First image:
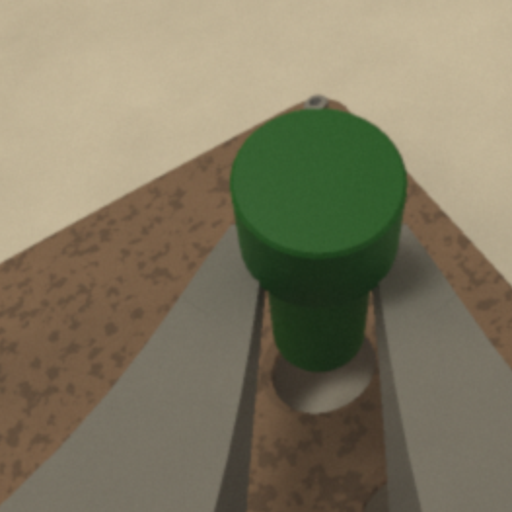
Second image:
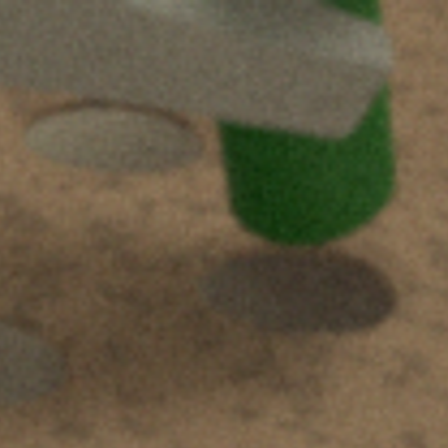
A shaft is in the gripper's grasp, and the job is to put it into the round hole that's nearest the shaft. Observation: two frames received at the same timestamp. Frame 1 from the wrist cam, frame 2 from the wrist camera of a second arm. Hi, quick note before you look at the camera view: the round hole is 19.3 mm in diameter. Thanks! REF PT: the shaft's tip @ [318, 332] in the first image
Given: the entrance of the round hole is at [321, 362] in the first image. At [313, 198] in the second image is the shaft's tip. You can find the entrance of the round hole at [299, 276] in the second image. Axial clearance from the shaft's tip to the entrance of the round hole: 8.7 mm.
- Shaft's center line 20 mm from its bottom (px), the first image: [318, 279]
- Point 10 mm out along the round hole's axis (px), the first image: [305, 328]
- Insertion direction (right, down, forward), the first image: [0.30, 0.69, 0.66]
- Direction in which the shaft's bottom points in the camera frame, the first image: [0.05, 0.50, 0.86]
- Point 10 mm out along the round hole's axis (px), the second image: [313, 176]
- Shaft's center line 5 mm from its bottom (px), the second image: [308, 156]
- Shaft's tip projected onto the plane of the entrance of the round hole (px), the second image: [300, 285]
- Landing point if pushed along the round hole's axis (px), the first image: [331, 361]
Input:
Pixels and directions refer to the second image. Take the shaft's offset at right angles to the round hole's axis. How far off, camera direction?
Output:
2 mm too close to the camera.
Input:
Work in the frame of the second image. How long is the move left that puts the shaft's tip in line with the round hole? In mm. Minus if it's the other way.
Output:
0
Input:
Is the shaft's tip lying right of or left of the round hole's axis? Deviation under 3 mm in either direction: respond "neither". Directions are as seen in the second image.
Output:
neither
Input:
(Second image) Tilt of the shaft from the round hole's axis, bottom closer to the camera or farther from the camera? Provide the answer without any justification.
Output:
Farther
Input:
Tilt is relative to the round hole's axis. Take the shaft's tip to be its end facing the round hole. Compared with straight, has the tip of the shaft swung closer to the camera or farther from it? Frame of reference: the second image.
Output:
farther
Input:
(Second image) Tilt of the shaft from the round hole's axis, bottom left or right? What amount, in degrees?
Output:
12° right
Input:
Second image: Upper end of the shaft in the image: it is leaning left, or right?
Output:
left
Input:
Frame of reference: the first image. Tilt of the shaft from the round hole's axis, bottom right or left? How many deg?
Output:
9° left
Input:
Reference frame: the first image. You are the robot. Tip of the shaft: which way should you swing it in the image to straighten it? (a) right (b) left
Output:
a
